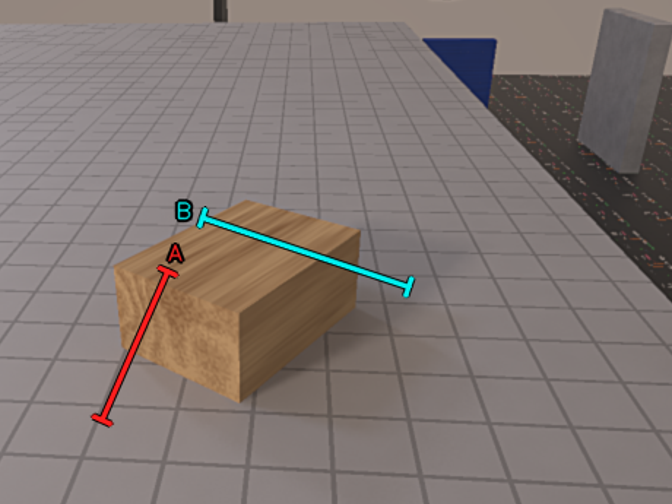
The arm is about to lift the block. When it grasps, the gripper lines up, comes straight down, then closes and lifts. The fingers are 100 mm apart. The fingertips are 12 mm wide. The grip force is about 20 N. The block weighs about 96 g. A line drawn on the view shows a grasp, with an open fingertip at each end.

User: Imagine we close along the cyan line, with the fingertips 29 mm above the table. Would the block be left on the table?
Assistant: No
